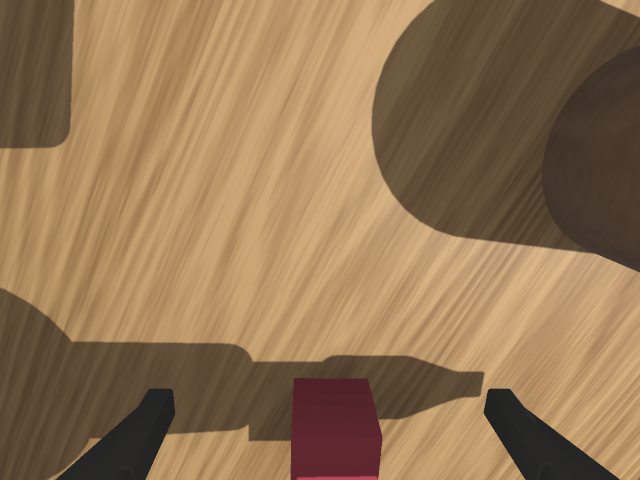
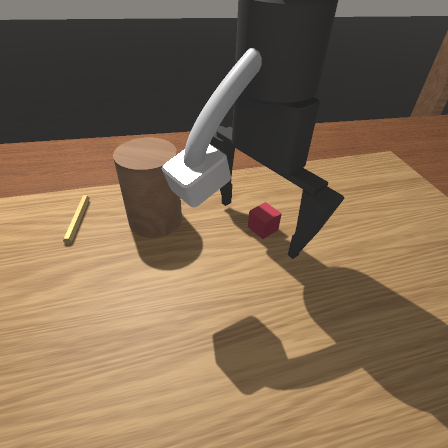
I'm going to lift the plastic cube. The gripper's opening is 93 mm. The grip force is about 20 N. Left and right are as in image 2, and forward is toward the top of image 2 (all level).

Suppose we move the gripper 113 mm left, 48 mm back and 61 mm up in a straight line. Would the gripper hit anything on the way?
Yes
